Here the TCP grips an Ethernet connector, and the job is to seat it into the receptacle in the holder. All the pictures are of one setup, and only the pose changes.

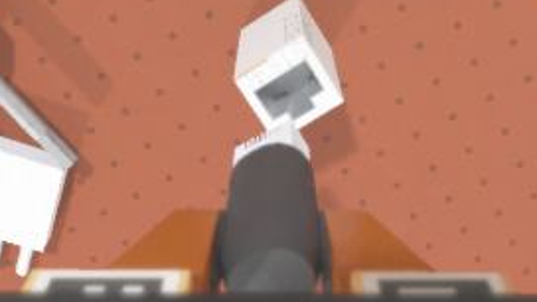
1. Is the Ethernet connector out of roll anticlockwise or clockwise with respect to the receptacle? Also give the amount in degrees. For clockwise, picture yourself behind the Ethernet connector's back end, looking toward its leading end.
clockwise, 2°

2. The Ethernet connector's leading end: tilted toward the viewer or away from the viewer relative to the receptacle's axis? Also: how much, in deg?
0°

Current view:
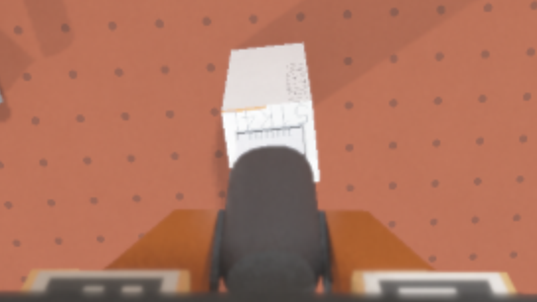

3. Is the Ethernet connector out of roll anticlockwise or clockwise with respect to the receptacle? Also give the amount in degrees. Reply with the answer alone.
0°

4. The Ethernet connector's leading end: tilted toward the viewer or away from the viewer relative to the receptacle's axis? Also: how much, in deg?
0°

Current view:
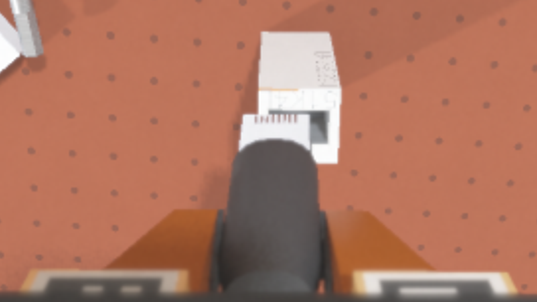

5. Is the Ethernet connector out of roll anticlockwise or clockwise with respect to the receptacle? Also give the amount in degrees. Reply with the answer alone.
anticlockwise, 2°

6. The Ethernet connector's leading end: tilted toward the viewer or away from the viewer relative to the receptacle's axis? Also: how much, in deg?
toward, 5°
